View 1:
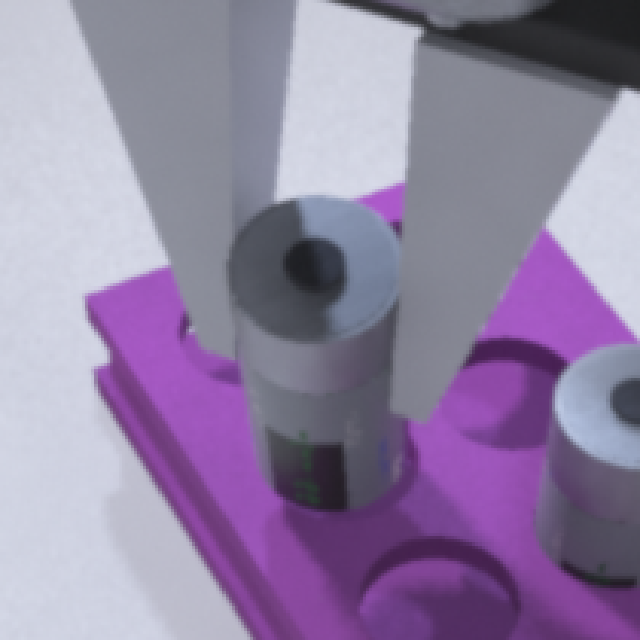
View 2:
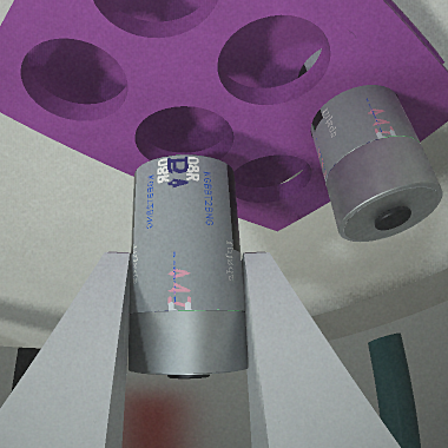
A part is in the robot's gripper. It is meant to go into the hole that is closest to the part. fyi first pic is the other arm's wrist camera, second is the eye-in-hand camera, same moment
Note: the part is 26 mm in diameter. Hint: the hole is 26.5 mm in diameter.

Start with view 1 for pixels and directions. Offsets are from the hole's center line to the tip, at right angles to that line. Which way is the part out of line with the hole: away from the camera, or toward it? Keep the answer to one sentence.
It is out of line toward the camera.

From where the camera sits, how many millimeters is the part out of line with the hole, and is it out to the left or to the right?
1.8 mm, to the left

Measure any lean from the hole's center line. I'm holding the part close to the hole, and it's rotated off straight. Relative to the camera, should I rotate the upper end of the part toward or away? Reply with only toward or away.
away

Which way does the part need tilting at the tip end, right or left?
Left

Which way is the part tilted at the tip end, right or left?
Right
